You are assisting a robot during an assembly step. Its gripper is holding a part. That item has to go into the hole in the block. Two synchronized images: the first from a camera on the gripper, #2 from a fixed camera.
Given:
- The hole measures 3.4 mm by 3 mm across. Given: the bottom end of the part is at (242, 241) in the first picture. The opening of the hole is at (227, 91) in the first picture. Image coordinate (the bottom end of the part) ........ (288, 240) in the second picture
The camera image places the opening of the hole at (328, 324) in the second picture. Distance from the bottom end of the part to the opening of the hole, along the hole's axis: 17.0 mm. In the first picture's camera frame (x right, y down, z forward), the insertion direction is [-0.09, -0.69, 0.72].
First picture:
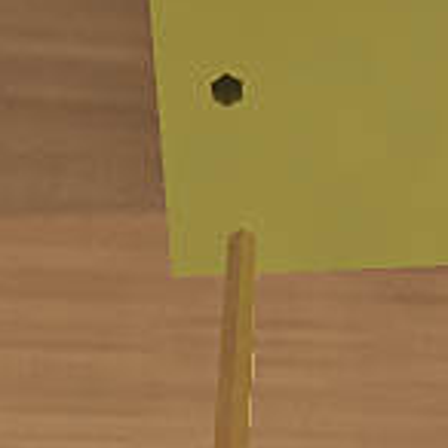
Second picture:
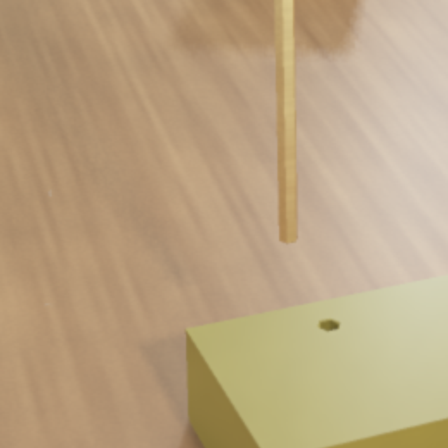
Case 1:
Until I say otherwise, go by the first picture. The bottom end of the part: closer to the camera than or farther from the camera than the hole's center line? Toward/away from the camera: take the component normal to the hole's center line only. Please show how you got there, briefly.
The first picture: tip at (242, 241), hole at (227, 91)
The second picture: tip at (288, 240), hole at (328, 324)
Let g be the gap along the axis, d the offset away from the first picture's camera, and s the offset to the right in the first picture
s ≈ -0.1 mm
In the first picture it looks 13.3 mm out along the axis: 0.4 g + 0.92 d = 13.3
In the second picture it looks 12.5 mm out along the axis: 0.84 g - 0.25 d - 0.48 s = 12.5
Solving: g = 16.9 mm, d = 7.1 mm
So: Farther
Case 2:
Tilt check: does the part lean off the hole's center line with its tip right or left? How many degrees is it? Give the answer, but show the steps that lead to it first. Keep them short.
Tip at (242, 241)
20 mm back along its center line: (236, 367)
If it were straight, that would be at (255, 368)
The difference has a component of 19.4 px left
At about 12.33 px/mm, that's 19.4 / 12.33 = 1.6 mm
Its tail end leans asin(1.6 / 20) = 5° that way, so its tip points right
So: 5° right
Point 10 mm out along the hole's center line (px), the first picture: (232, 136)
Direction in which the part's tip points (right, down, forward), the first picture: [-0.01, -0.69, 0.73]
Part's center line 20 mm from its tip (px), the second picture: (286, 114)
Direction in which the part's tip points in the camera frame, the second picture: [0.00, 0.90, 0.44]
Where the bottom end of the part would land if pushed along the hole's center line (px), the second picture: (287, 335)
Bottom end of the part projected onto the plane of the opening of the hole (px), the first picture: (233, 157)
